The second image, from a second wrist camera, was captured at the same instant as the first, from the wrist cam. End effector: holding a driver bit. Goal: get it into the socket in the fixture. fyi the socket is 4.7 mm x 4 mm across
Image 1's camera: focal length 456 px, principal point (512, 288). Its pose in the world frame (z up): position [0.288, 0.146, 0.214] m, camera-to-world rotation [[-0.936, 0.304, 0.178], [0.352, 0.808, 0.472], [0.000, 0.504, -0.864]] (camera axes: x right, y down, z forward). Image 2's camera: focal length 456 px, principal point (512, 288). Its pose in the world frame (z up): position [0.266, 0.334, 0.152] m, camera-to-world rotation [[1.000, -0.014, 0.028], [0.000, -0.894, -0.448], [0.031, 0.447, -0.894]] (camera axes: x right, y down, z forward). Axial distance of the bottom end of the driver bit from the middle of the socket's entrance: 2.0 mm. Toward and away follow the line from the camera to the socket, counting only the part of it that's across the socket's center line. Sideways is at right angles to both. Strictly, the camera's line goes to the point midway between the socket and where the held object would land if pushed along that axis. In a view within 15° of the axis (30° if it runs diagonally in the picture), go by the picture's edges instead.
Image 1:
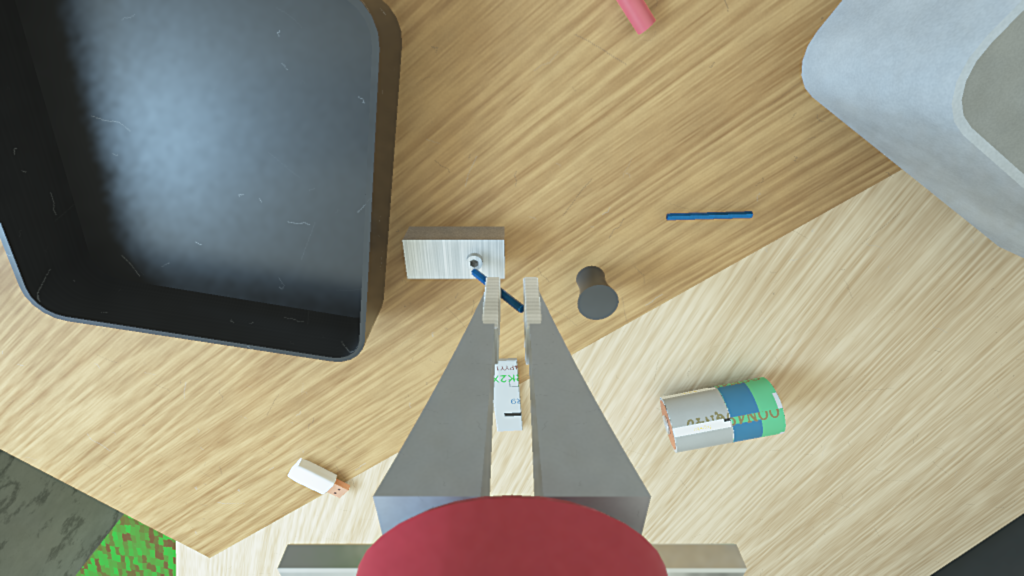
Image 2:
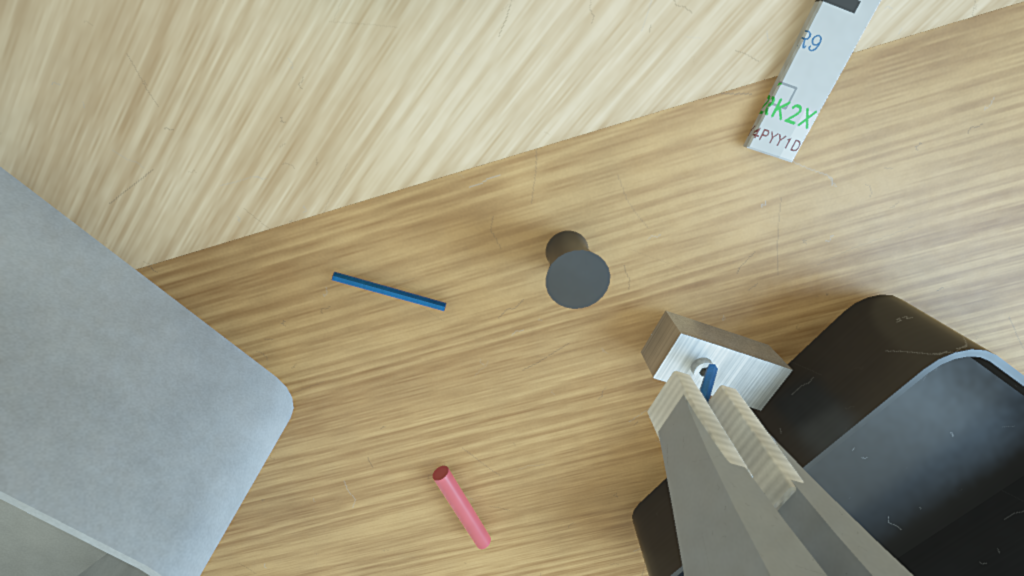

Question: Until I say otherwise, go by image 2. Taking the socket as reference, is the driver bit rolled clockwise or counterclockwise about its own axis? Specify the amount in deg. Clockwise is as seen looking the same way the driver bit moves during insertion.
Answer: Hard to tell from this view: somewhere between 25 degrees clockwise and 4 degrees counterclockwise. A closer look or another angle would help.
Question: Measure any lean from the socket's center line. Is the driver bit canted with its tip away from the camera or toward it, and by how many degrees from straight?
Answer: Tip away from the camera, 27°
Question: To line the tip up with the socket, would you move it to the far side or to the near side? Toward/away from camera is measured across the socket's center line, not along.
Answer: Far side
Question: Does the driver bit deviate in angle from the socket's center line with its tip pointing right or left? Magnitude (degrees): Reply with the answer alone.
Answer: Right, 18 degrees
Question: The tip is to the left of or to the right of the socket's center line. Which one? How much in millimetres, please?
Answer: Right, 2.9 mm
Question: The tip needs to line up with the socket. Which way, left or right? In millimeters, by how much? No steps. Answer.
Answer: Left, 2.9 mm
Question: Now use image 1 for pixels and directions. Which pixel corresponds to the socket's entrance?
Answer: (474, 263)
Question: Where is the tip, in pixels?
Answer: (474, 271)
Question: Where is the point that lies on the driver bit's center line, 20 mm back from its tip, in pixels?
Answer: (495, 288)
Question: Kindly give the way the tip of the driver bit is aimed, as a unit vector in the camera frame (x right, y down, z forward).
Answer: [-0.54, -0.40, 0.74]
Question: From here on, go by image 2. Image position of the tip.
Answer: (712, 367)
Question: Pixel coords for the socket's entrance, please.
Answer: (705, 371)
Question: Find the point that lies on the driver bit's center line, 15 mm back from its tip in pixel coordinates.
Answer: (707, 385)
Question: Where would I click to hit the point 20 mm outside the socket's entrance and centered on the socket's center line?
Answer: (730, 409)
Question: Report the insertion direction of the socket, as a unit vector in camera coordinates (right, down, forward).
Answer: [-0.03, -0.45, 0.89]
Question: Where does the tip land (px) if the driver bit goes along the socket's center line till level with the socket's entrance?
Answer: (710, 364)
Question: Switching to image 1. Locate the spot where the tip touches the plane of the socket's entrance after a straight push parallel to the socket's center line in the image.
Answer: (474, 269)
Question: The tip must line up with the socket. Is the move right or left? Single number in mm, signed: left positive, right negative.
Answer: 0.6
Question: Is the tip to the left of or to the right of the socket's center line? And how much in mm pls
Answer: Right, 0.6 mm
